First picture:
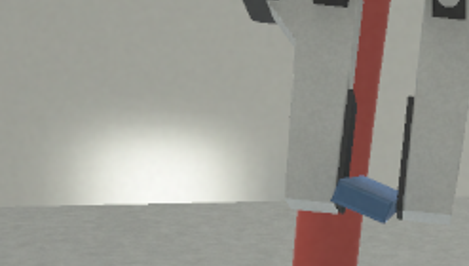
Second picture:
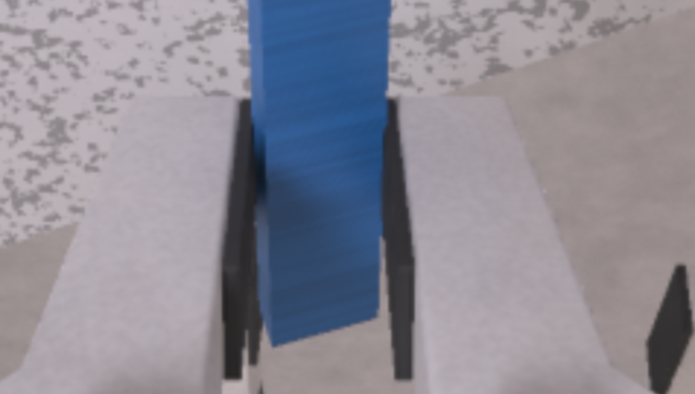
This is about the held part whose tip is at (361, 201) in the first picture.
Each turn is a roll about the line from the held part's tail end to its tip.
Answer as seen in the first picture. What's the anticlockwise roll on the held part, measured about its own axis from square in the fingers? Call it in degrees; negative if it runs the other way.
-18

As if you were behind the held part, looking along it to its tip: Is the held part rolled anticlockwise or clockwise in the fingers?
anticlockwise

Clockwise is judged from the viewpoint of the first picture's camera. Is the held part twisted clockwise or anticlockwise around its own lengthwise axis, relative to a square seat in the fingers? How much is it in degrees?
clockwise, 18°
